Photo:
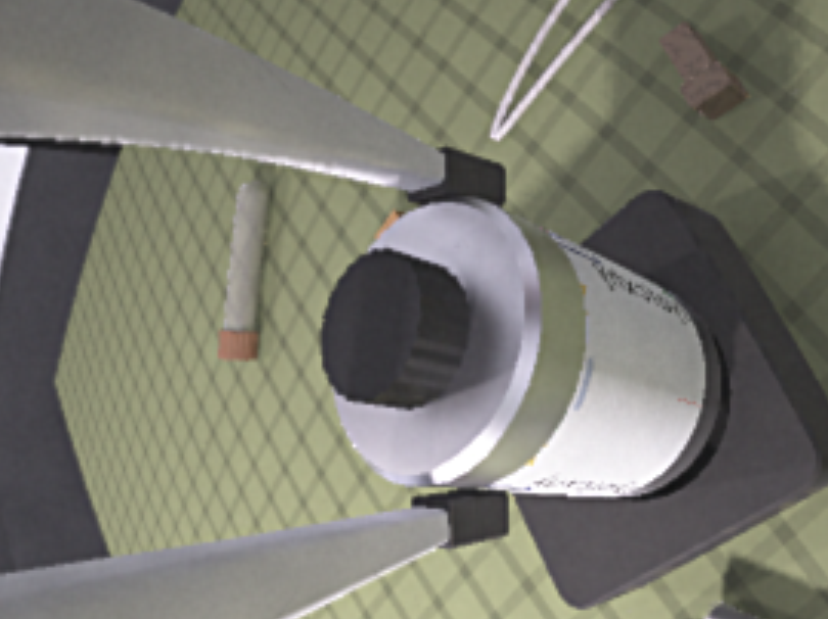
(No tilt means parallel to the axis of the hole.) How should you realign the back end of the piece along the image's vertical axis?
Tilt it down
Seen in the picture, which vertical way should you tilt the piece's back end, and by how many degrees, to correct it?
Down, 8°
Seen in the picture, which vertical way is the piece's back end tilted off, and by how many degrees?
Up, 8°
